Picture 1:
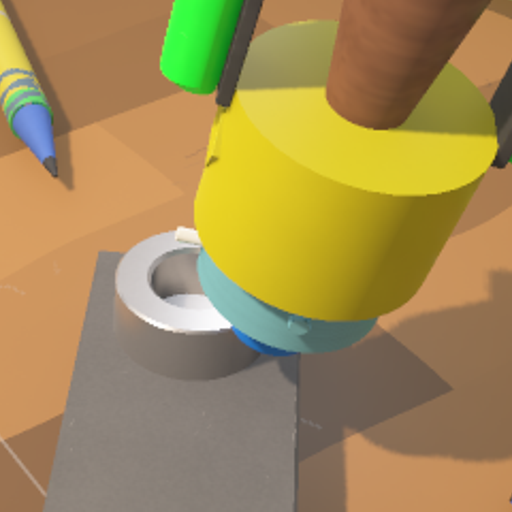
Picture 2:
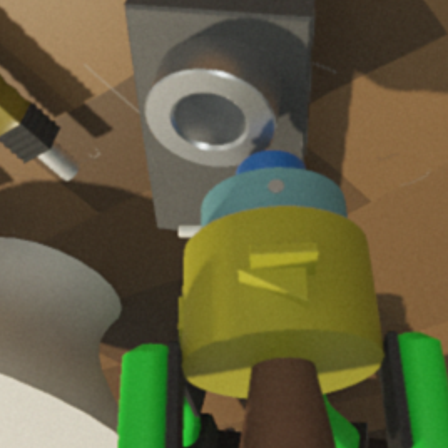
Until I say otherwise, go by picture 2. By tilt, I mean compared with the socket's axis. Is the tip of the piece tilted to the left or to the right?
The tip is tilted to the left.
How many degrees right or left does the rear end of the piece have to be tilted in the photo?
10° left.
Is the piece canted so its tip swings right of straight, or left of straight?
Left
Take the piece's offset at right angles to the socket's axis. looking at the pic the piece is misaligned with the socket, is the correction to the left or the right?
to the left
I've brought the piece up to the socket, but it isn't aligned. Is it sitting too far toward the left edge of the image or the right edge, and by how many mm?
The right edge, 13.4 mm
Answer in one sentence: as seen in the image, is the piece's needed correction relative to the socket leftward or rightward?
Its needed correction is leftward.
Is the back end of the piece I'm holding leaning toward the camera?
No.
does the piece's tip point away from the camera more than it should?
no
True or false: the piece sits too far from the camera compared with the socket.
True
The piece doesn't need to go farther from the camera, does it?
No, it doesn't.
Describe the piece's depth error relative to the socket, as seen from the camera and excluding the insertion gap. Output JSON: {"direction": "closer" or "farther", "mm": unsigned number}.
{"direction": "farther", "mm": 8.4}
